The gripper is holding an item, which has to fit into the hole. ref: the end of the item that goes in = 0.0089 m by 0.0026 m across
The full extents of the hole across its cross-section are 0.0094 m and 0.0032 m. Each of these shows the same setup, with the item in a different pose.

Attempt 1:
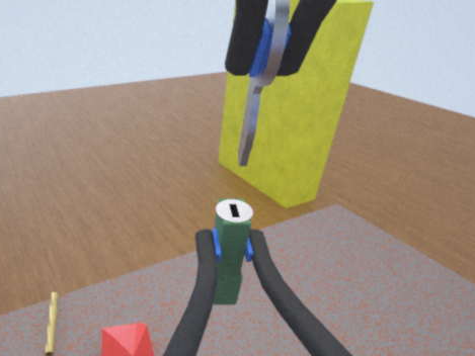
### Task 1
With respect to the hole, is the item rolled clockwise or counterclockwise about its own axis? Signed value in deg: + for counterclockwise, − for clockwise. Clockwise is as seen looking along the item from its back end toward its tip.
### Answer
0

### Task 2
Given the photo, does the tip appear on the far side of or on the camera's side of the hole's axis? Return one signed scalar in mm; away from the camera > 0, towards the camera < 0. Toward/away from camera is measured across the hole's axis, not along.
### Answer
0

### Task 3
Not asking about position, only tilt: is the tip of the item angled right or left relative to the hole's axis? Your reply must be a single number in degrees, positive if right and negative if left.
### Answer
0

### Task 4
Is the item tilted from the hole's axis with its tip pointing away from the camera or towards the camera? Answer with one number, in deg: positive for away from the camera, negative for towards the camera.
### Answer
0

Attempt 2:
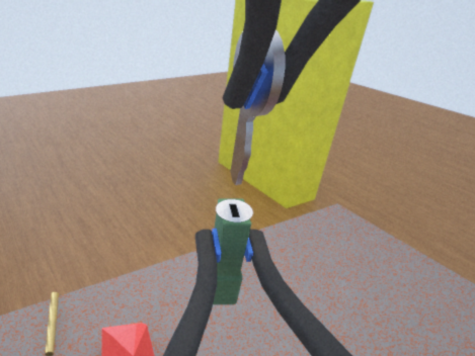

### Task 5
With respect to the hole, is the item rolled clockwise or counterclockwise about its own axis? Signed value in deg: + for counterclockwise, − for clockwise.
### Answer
16

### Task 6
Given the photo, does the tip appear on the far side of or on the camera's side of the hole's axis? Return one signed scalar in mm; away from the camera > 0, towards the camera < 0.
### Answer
6

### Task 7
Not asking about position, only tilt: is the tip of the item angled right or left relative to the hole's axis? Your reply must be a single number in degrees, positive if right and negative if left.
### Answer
0

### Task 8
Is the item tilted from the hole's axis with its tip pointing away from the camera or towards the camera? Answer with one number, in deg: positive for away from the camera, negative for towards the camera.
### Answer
0
